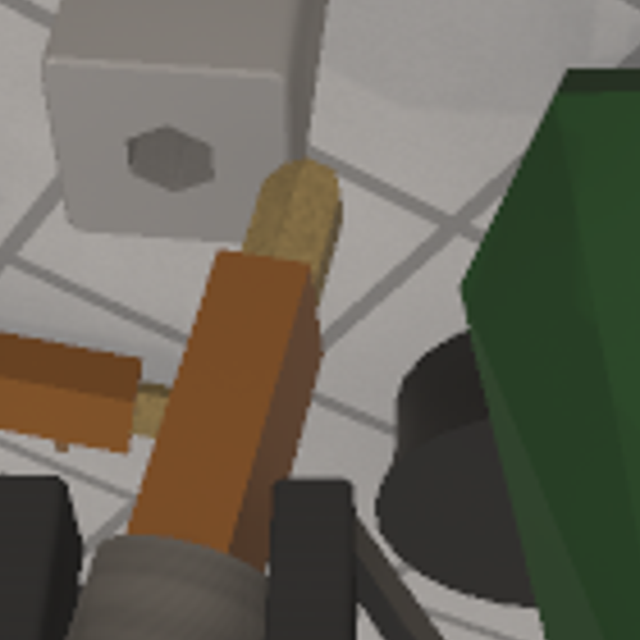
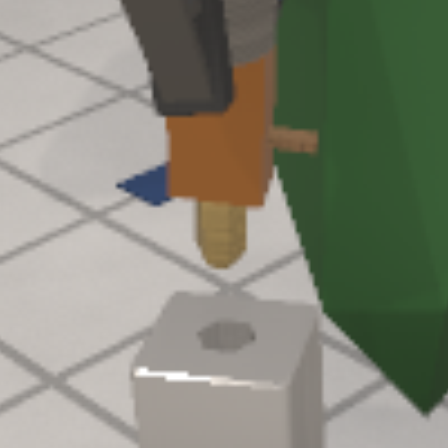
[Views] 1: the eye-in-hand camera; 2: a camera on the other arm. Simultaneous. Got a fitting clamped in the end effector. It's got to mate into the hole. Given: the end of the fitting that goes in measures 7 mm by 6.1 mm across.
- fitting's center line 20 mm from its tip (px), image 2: (220, 137)
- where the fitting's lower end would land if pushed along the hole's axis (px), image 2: (223, 285)
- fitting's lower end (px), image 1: (311, 175)
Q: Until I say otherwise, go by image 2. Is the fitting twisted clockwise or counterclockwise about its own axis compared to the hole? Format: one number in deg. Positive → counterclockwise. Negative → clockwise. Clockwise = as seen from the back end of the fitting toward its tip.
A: 2
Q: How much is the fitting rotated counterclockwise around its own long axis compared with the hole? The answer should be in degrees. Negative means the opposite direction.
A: 2
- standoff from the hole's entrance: 4 mm
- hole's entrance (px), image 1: (170, 159)
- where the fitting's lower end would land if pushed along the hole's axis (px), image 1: (316, 137)
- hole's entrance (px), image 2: (226, 335)
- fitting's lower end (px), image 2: (221, 258)
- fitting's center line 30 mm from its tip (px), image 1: (208, 518)
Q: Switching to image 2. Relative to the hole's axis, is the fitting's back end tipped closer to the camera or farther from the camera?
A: closer
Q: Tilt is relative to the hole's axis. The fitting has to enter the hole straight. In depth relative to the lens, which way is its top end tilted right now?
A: Toward the lens
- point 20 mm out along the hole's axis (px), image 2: (217, 199)
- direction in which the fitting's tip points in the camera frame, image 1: [0.18, -0.70, 0.69]
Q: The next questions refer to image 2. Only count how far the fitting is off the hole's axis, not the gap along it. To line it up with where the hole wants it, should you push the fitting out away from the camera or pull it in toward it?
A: Pull in
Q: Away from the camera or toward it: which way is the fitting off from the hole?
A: away
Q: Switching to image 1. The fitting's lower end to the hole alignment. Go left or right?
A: left
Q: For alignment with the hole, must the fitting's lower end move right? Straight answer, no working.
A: no
